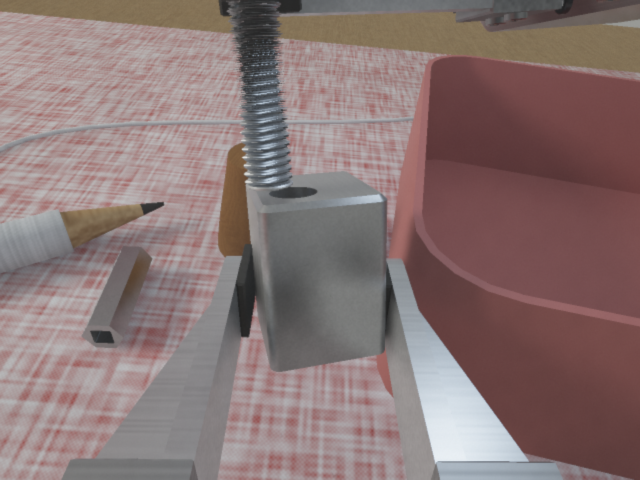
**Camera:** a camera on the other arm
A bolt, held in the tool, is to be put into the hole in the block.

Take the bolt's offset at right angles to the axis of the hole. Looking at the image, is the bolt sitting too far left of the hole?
Yes
